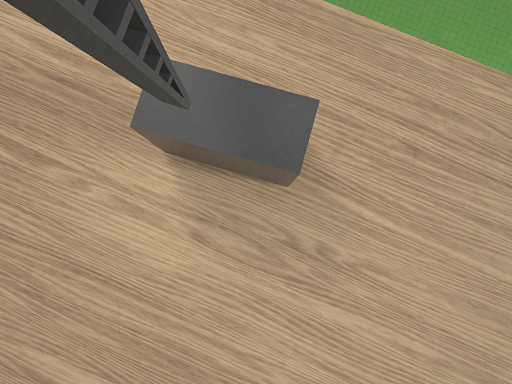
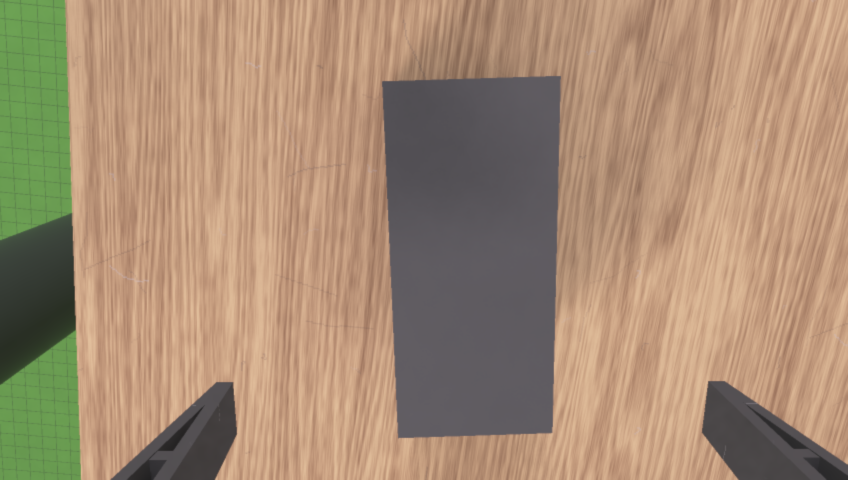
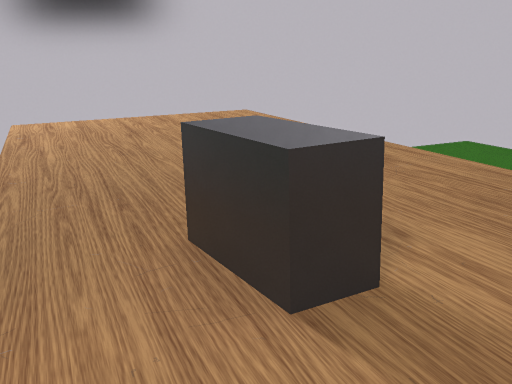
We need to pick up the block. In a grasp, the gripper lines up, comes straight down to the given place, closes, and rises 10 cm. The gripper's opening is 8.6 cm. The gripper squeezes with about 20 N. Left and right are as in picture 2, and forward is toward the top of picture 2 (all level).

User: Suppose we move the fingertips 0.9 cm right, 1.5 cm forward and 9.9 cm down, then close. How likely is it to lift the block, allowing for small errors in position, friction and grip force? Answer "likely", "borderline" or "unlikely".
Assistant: unlikely
